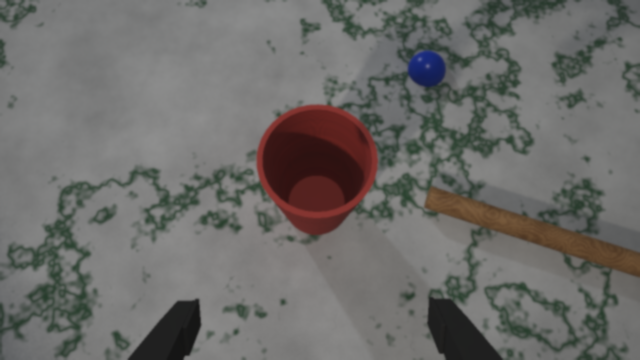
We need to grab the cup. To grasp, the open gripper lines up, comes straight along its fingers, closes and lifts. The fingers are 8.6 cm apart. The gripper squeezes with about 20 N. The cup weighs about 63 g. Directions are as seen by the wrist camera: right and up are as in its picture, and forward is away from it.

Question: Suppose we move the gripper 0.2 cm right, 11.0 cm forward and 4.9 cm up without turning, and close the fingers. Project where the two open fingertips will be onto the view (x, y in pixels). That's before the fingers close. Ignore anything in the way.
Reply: (249, 180) and (391, 180)

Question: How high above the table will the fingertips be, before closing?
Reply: 8.6 cm

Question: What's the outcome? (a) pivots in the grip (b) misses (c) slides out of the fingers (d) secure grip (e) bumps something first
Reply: d

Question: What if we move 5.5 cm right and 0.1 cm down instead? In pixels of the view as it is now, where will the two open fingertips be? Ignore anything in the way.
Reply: (347, 313) and (573, 312)

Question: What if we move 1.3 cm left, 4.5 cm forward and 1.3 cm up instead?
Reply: (197, 258) and (379, 256)

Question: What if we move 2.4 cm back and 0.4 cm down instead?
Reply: (182, 342) and (444, 340)

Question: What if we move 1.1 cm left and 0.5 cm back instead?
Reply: (168, 315) and (402, 313)

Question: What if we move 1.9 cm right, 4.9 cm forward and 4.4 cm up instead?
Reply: (265, 191) and (443, 190)

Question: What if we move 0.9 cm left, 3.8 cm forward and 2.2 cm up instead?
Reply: (201, 239) and (389, 238)

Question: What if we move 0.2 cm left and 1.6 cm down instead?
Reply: (194, 353) and (421, 351)

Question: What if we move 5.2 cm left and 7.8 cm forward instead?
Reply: (140, 272) and (299, 271)
